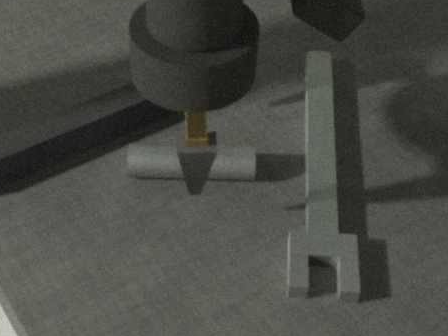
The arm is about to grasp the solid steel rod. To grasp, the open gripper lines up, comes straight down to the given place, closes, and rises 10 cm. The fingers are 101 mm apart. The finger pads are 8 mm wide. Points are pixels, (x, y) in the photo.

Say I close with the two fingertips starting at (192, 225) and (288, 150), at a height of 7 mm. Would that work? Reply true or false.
false
